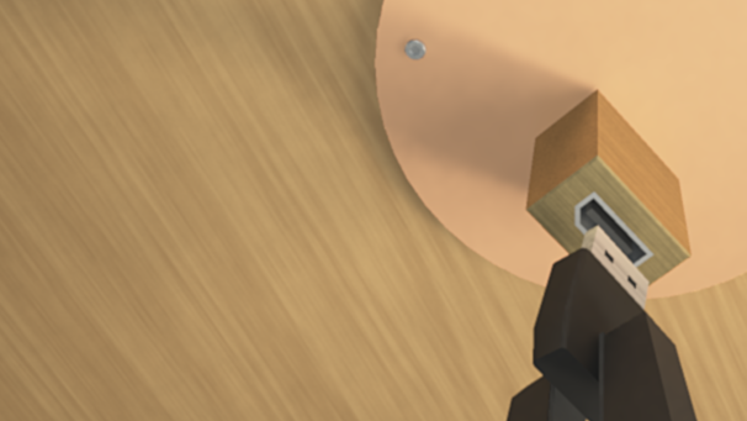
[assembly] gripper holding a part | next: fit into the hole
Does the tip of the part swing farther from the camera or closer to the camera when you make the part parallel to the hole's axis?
Farther

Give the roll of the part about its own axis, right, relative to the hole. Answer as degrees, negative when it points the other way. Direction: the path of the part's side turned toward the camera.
2

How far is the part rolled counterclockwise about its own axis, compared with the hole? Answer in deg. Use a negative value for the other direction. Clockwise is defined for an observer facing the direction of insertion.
-2

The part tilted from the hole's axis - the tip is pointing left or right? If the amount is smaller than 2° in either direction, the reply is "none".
Right

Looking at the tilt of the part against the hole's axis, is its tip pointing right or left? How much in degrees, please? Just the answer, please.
9° right

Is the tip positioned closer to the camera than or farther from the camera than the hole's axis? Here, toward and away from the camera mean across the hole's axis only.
Farther

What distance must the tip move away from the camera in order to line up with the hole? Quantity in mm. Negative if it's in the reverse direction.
-0.6
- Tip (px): [613, 258]
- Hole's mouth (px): [609, 234]
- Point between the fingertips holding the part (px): [592, 364]
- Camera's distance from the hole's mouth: 17.7 cm
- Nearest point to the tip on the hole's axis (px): [610, 255]
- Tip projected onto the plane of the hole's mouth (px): [612, 237]
